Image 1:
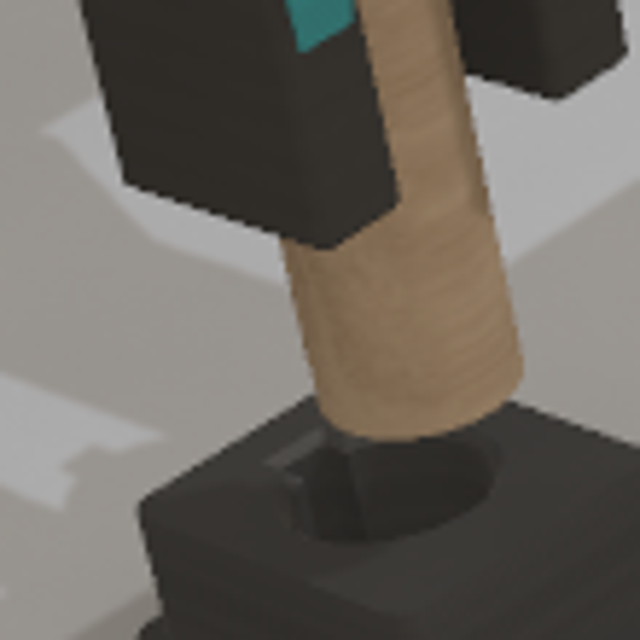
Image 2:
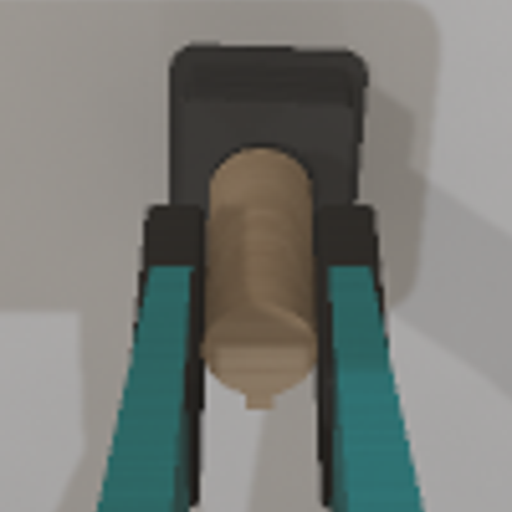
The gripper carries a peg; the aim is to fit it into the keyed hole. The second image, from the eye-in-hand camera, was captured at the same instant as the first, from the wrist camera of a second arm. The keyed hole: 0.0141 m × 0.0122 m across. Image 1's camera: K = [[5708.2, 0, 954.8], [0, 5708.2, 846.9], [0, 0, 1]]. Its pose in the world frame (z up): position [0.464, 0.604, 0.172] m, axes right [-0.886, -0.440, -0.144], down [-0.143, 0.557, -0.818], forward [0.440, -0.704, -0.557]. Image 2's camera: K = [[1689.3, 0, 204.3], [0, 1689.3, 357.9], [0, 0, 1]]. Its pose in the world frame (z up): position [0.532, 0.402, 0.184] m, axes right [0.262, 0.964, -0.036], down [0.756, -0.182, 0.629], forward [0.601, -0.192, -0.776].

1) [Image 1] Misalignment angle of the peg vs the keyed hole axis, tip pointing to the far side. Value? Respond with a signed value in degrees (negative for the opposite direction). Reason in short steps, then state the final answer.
Tip at [421, 383]
10 mm back along its center line: [387, 231]
If it were straight, that would be at [386, 229]
The difference has a component of 1.9 px to the near side
At about 8.09 px/mm, that's 1.9 / 8.09 = 0.2 mm
Its back end leans asin(0.2 / 10) = 1° that way, so its tip points to the far side
Answer: 1
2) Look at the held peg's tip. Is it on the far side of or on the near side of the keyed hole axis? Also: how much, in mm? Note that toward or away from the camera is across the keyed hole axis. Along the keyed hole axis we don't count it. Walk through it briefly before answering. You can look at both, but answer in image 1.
Image 1: tip at [421, 383], keyed hole at [389, 481]
Image 2: tip at [260, 192], keyed hole at [264, 188]
Let g be the gap along the axis, d the offset away from image 1's camera, and s the offset to the right in image 1
s ≈ 3.0 mm
In image 1 it looks 5.0 mm out along the axis: 0.87 g + 0.49 d = 5.0
In image 2 it looks -0.5 mm across the axis (right is positive): -0.62 d - 0.79 s = -0.5
Solving: g = 7.4 mm, d = -3.0 mm
Answer: near side, 3.0 mm
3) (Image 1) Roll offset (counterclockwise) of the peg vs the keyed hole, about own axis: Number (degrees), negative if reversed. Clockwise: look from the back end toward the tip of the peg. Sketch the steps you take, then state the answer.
Across its tip, its midline runs from [349, 432] to [492, 335]
Matched to the keyed hole, that would run from [346, 431] to [495, 336]
So it's rolled about 2° counterclockwise
Answer: 2
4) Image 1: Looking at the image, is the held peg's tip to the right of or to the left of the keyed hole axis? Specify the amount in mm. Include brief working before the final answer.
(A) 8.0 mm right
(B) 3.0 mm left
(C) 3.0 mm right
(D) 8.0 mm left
Tip at [421, 383], keyed hole at [389, 481]
Gap along the axis ≈ 7.5 mm
Pushed straight in, it lands at [446, 495]
Its miss has a component of 52.5 px right
Scale that way ≈ 17.33 px/mm
Offset = 52.5 / 17.33 = 3.0 mm
Answer: C
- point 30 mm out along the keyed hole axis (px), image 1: [281, 17]
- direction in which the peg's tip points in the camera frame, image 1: [0.13, 0.81, 0.58]
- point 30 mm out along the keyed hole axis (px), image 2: [261, 340]
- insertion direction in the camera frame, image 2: [0.04, -0.63, 0.78]
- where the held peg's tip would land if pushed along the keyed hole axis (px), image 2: [260, 158]
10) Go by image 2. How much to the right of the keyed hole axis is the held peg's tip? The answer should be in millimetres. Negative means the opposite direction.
-0.5
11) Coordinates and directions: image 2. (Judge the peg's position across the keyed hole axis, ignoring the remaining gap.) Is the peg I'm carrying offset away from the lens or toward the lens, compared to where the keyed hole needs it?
It's offset toward the lens.
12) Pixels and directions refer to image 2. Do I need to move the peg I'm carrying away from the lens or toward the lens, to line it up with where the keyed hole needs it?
I need to move it away from the lens.
